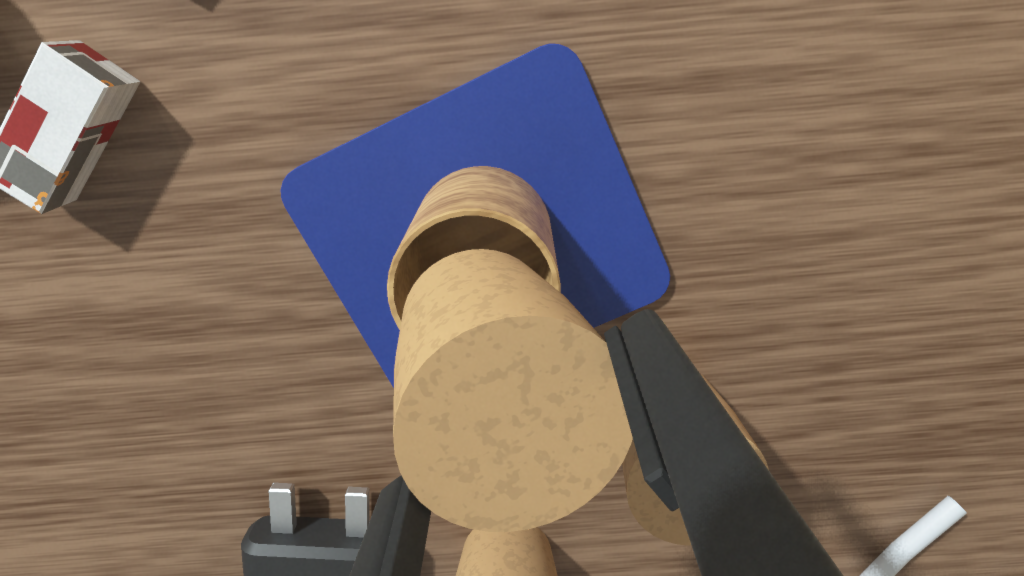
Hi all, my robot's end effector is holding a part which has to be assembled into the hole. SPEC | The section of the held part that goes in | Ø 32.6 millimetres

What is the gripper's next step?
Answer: Swing the part's back end 11° to the left, pivoting on its leading end. Move the part 1.4 mm to the left. Then slide it straight in.
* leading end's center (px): x=477, y=319
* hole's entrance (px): x=473, y=293
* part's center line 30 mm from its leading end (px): x=506, y=398
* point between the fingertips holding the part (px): x=516, y=410
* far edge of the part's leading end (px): x=468, y=385
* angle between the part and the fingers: 11°
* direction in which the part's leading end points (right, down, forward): [-0.20, -0.35, 0.92]
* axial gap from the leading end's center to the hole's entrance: 12.7 mm
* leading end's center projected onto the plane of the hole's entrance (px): x=480, y=295
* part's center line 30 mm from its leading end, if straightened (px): x=467, y=398
